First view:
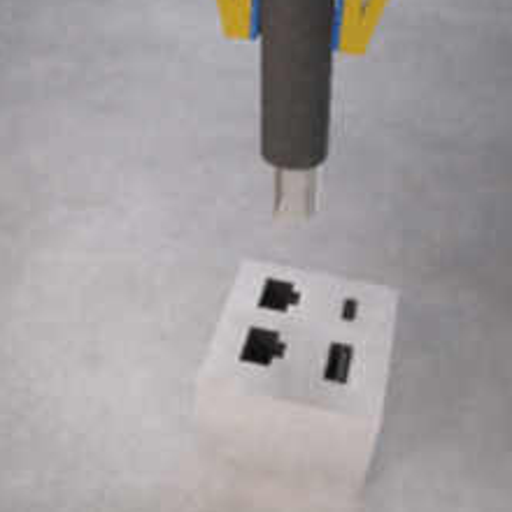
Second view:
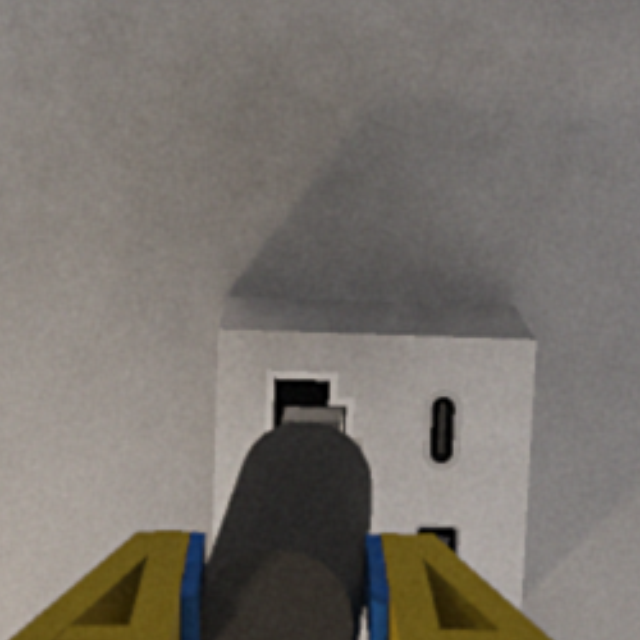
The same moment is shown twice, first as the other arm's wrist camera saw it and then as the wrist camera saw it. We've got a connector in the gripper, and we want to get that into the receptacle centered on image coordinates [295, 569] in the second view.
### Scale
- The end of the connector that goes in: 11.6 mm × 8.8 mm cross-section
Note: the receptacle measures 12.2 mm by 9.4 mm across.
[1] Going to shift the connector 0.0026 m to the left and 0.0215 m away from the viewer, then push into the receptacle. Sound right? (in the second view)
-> Not yet. Tilt the connector's tail end 4.0 degrees to the right, pivoting on its leading end. Then make that move, and guide it straight in.
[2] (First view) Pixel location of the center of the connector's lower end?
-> (293, 211)
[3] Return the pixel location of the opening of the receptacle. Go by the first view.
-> (259, 346)
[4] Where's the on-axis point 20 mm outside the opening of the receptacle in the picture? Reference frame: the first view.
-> (267, 276)
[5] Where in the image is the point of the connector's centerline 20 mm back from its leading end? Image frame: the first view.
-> (295, 133)
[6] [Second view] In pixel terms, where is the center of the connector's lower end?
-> (314, 456)
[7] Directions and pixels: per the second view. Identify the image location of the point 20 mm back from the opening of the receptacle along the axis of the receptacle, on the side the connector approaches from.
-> (295, 625)
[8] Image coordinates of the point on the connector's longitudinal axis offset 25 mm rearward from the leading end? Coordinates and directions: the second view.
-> (300, 522)
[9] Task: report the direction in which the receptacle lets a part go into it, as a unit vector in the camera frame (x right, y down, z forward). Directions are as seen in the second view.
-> [0.00, -0.16, 0.99]
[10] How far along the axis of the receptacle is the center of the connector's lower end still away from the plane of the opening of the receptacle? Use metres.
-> 0.0234 m
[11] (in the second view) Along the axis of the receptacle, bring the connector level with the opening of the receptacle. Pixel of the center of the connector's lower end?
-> (312, 407)
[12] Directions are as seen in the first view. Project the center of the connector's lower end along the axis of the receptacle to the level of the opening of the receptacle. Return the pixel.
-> (283, 290)
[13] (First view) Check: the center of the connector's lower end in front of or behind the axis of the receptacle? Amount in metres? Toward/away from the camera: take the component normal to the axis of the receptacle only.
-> 0.0213 m behind
